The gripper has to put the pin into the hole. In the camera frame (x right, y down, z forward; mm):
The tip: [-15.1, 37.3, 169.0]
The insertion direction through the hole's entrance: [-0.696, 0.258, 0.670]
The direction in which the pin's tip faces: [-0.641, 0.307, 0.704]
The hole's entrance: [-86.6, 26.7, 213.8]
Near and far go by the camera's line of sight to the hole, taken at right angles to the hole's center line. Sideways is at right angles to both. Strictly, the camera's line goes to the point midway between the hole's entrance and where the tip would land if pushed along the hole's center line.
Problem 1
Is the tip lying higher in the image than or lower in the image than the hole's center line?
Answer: Lower
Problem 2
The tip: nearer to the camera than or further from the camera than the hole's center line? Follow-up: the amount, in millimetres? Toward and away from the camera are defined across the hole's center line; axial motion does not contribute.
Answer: 13.2 mm further
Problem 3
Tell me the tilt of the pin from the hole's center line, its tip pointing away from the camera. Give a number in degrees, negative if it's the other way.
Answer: 3.2
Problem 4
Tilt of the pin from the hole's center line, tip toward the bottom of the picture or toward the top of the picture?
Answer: Down
